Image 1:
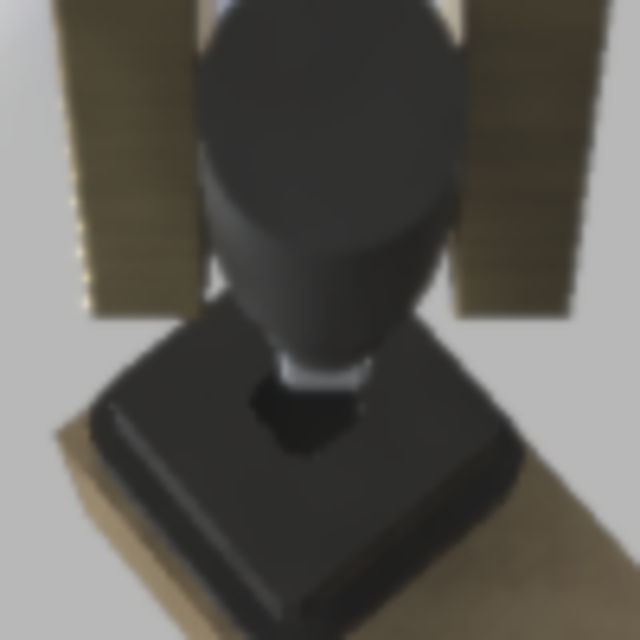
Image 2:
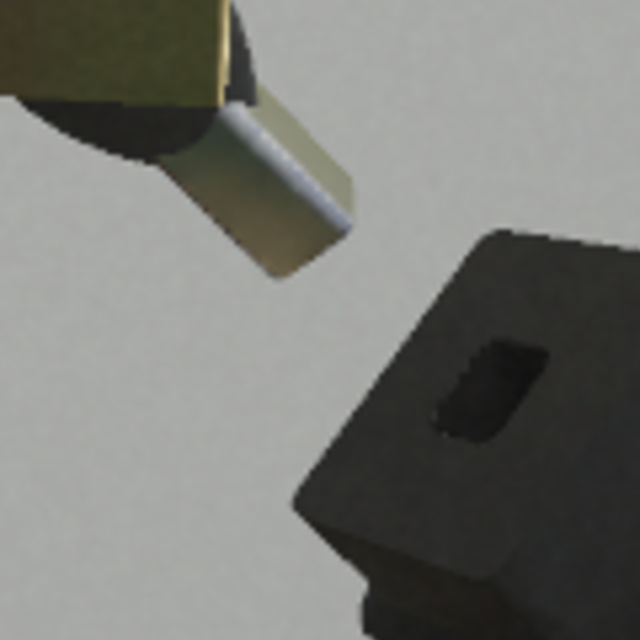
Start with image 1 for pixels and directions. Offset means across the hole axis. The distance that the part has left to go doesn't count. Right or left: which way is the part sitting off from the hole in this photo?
right
